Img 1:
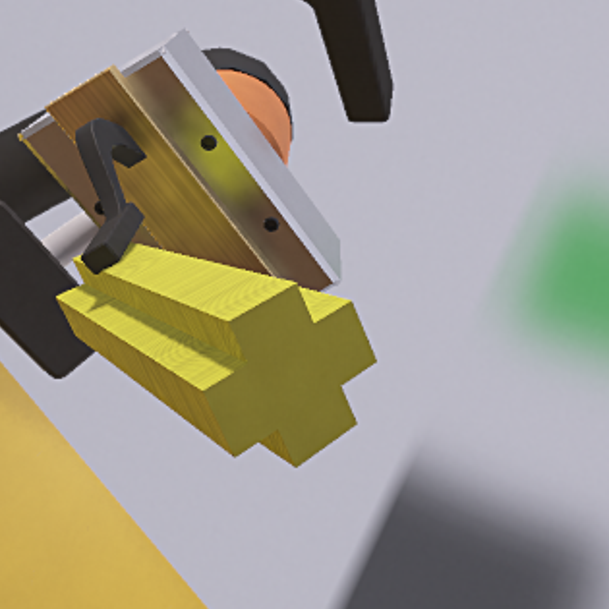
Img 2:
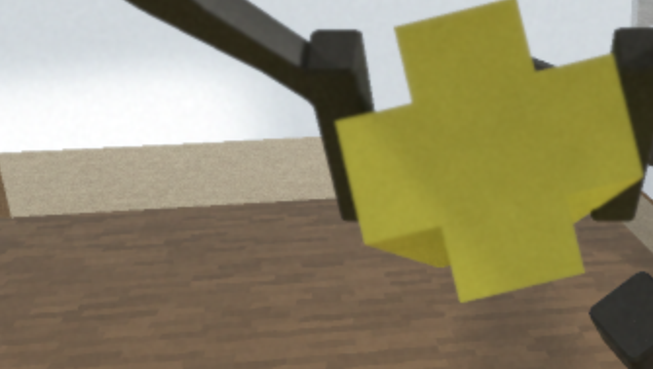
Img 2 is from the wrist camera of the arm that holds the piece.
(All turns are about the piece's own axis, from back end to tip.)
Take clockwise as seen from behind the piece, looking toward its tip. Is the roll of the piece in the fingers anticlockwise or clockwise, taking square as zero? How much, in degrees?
anticlockwise, 14 degrees
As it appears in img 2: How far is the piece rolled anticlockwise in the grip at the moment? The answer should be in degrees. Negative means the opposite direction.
14
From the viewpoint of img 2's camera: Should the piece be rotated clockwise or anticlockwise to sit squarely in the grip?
clockwise
